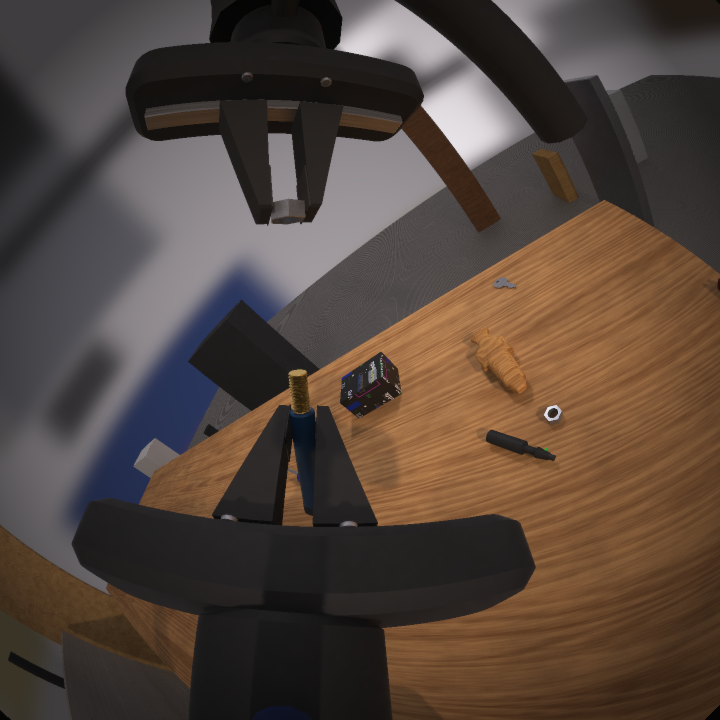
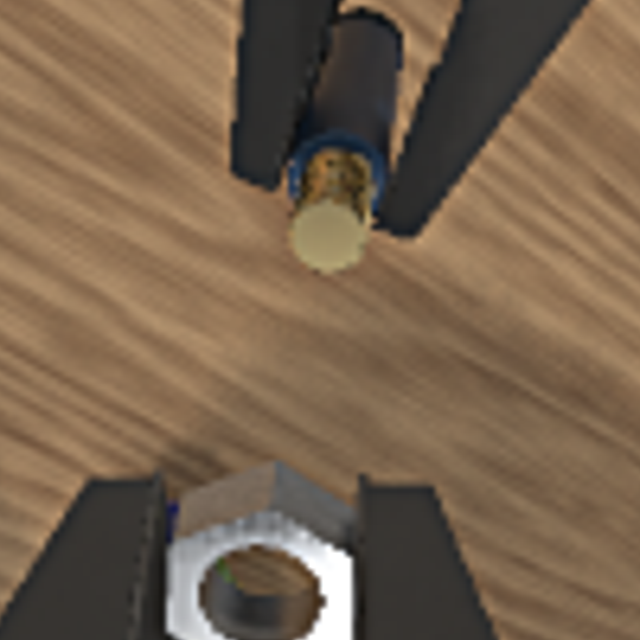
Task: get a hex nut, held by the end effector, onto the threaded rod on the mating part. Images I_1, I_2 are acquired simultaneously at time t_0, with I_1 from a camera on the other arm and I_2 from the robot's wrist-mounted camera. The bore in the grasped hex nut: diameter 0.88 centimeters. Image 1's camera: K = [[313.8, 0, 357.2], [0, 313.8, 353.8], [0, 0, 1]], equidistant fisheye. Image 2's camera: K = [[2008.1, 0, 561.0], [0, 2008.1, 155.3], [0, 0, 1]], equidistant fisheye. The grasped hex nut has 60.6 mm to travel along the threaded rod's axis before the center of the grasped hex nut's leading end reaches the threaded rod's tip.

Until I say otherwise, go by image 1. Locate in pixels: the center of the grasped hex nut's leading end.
(287, 220)

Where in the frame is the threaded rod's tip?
(297, 372)

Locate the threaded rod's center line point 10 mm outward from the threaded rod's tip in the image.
(295, 348)

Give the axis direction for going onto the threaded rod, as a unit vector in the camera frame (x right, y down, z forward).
[0.04, 0.96, 0.27]

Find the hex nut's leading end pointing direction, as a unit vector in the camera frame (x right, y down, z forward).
[0.07, 0.98, 0.21]

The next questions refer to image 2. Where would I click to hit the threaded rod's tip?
(327, 237)

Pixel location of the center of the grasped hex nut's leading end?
(269, 545)

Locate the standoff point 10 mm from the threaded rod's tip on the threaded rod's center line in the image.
(320, 273)

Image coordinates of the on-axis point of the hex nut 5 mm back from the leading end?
(263, 584)

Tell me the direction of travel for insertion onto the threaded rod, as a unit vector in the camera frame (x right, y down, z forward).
[-0.05, -0.30, 0.95]

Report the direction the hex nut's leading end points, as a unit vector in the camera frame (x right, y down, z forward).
[-0.05, -0.36, 0.93]

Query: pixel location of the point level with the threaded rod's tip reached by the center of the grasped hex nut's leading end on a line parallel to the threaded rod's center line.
(321, 251)

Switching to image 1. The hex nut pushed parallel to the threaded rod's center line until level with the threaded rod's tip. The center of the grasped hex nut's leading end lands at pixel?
(298, 371)

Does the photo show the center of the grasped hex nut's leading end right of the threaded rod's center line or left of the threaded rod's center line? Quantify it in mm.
0 mm

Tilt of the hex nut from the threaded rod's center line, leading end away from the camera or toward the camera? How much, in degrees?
4° toward

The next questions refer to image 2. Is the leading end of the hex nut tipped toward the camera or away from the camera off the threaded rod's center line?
Toward

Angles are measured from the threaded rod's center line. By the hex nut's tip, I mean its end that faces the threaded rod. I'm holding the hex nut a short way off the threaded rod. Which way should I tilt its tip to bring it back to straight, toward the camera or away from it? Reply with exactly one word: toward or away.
away
